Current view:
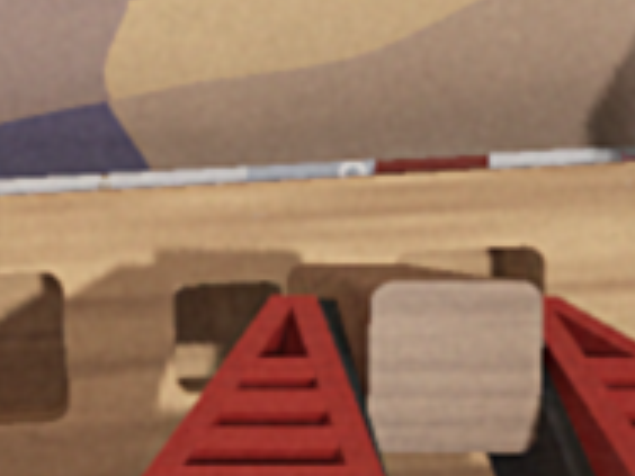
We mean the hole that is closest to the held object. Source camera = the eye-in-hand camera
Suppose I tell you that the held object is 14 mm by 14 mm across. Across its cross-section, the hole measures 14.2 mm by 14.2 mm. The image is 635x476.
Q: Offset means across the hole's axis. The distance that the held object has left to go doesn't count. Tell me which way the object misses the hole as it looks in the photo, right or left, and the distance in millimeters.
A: Right, 7.8 millimeters
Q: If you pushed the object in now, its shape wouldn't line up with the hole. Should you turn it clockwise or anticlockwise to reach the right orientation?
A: Turn it anticlockwise.
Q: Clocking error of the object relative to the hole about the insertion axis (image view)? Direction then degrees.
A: CW 3 deg
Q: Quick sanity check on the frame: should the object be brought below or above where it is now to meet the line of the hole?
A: Below
